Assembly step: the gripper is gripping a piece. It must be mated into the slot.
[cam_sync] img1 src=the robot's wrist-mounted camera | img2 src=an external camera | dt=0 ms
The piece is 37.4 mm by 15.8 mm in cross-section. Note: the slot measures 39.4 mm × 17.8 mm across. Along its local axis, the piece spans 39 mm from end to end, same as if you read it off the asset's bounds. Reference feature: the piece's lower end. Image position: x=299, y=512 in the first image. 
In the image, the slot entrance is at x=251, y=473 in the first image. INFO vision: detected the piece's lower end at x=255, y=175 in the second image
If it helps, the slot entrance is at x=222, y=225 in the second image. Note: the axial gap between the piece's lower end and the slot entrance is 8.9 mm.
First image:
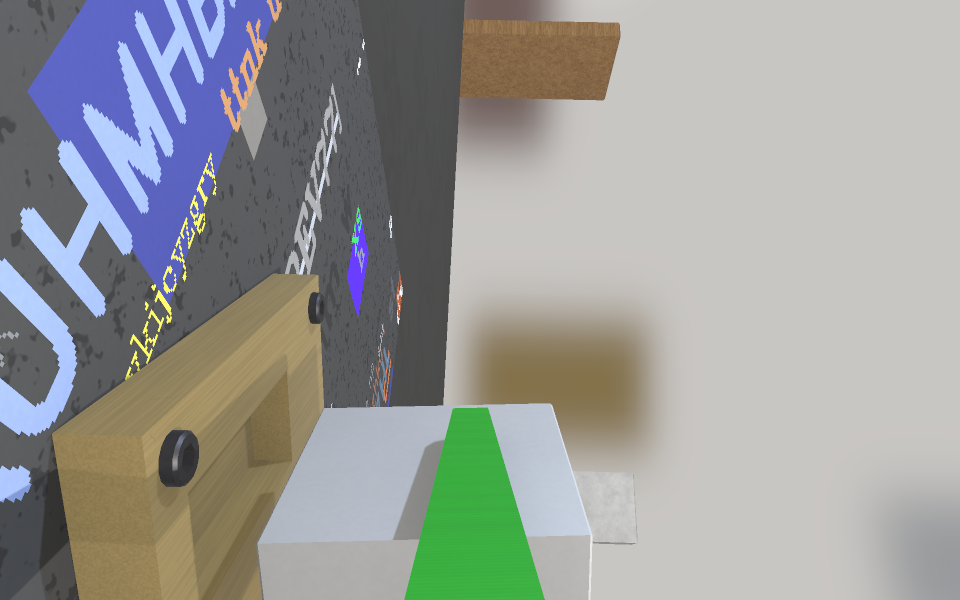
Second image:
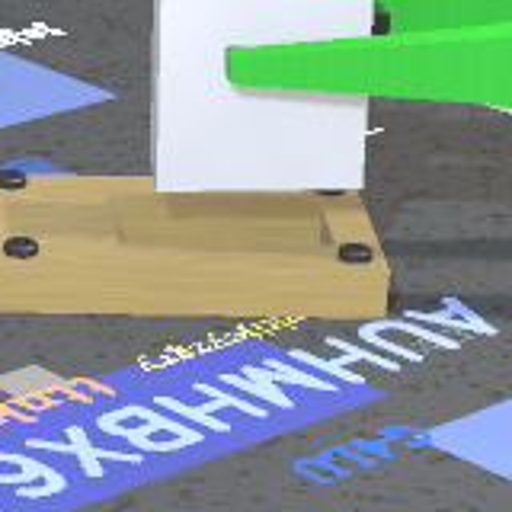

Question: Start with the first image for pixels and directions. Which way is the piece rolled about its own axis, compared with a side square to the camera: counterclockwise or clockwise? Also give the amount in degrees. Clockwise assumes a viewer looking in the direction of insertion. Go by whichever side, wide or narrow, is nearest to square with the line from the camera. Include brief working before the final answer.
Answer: Across its leading end, its midline runs from x=295, y=462 to x=304, y=559
Square to the camera, that would run from x=302, y=456 to x=296, y=571
So it's rolled about 32° counterclockwise
So: Counterclockwise, 32°
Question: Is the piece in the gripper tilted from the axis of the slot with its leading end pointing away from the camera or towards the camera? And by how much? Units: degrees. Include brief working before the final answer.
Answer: If it were straight, the piece would be seen about 75° from end-on
It's seen about 76° from end-on
Its rear end leans 76 - 75 = 1° away from the camera, so its leading end points towards the camera
So: Towards, 1°
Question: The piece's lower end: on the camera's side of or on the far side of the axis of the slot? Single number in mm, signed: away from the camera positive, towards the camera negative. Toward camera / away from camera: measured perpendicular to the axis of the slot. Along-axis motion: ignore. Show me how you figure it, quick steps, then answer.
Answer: The first image: leading end at x=299, y=512, slot at x=251, y=473
The second image: leading end at x=255, y=175, slot at x=222, y=225
Let g be the gap along the axis, d the offset away from the first image's camera, and s the offset downward in the first image
s ≈ 5.3 mm
In the first image it looks 7.3 mm out along the axis: 0.95 g + 0.32 d - 0.01 s = 7.3
In the second image it looks 5.3 mm across the axis (right is positive): -0.91 d + 0.41 s = 5.3
Solving: g = 8.9 mm, d = -3.4 mm
So: -3.4
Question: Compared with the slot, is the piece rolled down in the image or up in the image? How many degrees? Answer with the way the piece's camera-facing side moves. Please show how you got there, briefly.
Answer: Across its leading end, its midline runs from x=295, y=462 to x=304, y=559
Matched to the slot, that would run from x=294, y=463 to x=304, y=559
So it's rolled about 1° up in the image
So: Up, 1°
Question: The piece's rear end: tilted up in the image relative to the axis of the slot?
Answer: Yes
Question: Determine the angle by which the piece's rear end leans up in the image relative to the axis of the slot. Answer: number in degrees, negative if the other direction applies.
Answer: 3
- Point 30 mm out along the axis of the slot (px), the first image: x=449, y=479
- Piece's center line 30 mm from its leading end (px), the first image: x=507, y=507
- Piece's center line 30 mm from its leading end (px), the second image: x=261, y=16
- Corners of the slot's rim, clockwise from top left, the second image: x=111, y=206, x=322, y=210, x=335, y=245, x=119, y=241
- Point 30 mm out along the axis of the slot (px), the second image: x=234, y=67
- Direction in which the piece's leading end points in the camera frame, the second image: [0.00, 0.85, 0.53]
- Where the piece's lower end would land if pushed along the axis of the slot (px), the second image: x=251, y=221
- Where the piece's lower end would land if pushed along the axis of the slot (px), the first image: x=238, y=510
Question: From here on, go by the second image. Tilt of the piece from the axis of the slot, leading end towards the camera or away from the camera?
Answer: Away
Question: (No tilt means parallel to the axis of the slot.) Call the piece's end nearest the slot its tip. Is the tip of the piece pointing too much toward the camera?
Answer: No
